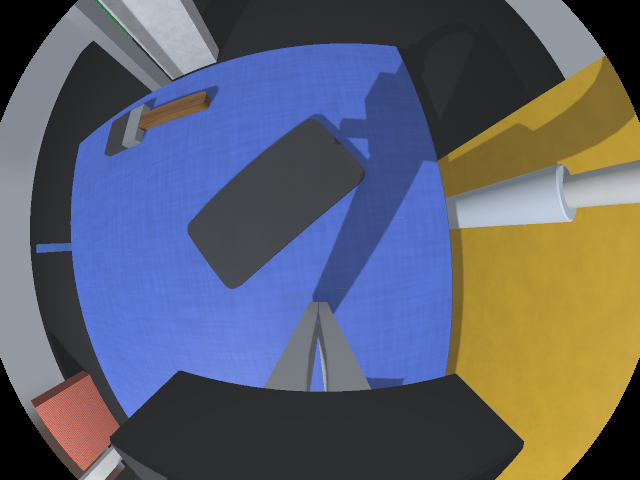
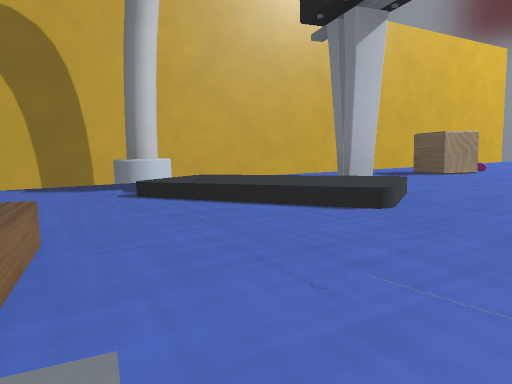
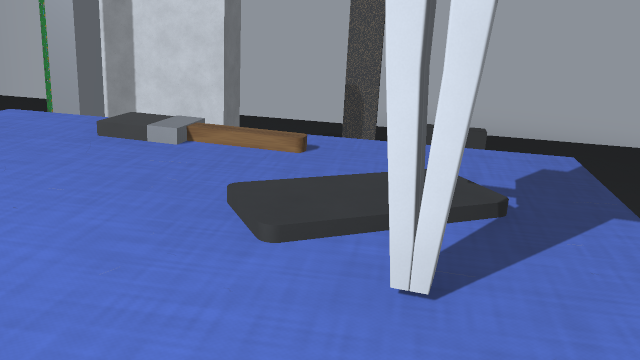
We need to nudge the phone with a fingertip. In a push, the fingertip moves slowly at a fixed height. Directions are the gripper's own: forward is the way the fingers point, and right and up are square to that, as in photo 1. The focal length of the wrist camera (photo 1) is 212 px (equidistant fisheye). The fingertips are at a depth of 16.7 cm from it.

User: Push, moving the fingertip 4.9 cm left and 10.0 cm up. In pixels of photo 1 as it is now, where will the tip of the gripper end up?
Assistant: (260, 192)

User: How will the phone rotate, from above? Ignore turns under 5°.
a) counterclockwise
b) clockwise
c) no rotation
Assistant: b
